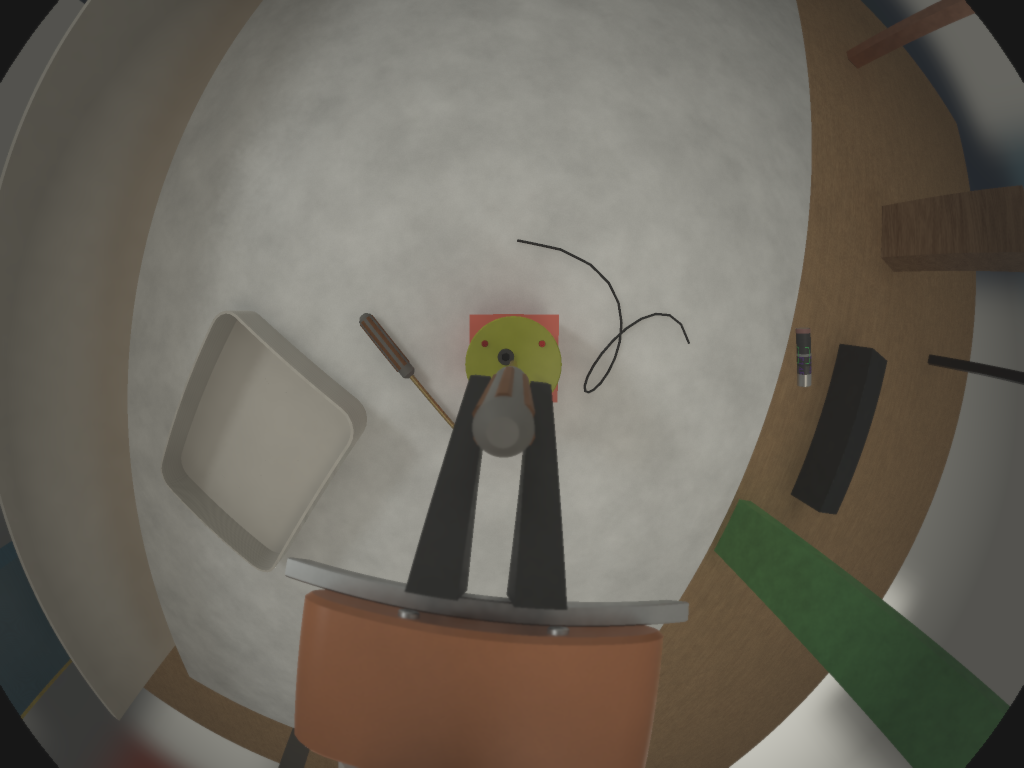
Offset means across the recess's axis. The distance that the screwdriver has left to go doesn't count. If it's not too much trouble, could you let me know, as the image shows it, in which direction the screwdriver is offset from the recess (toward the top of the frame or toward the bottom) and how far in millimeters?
Toward the bottom of the frame, 2.5 mm
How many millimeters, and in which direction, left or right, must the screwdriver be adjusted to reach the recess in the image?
4.6 mm, left
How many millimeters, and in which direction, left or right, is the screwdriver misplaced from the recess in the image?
4.6 mm, right
